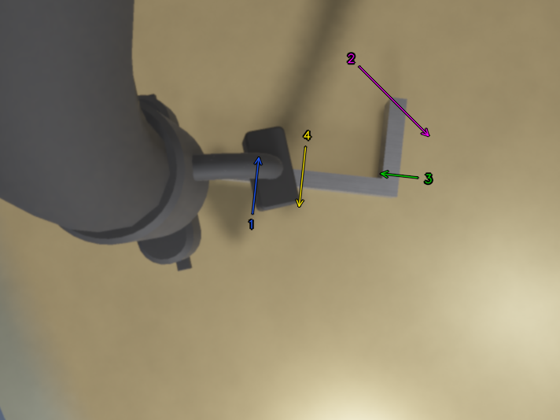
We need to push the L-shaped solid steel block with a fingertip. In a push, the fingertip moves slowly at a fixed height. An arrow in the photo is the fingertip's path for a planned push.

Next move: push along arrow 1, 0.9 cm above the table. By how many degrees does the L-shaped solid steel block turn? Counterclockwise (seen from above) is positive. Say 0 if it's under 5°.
-16
